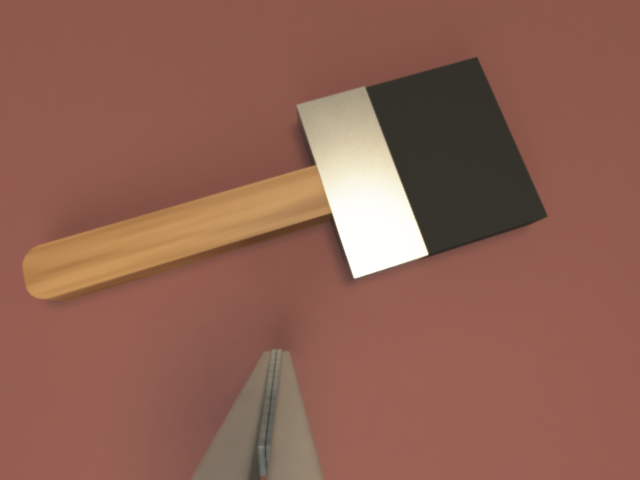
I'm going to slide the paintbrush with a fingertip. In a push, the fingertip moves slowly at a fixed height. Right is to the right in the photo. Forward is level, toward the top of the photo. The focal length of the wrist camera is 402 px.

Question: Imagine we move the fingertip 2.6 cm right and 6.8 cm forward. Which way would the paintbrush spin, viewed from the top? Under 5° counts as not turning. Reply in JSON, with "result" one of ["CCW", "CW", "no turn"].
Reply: {"result": "no turn"}
